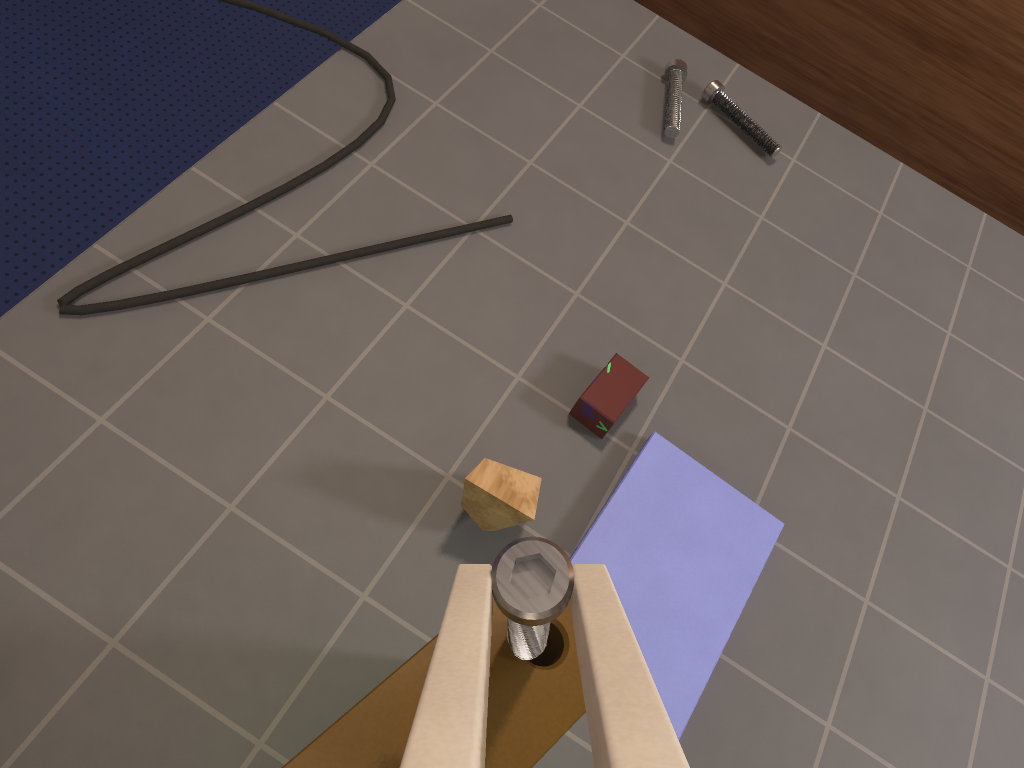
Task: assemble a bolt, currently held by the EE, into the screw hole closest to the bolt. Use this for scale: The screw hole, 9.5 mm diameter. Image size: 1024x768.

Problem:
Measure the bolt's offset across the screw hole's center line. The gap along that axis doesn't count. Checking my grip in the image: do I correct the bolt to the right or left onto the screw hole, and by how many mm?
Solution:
Right, 3.7 mm
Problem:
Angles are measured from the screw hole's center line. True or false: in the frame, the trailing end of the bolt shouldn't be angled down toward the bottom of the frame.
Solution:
True
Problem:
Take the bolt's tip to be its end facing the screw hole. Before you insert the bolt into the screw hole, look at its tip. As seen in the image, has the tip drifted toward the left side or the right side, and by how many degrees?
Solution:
The right side, 14.9 degrees
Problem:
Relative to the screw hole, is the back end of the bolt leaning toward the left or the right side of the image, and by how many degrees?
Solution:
Toward the left side, 14.9 degrees
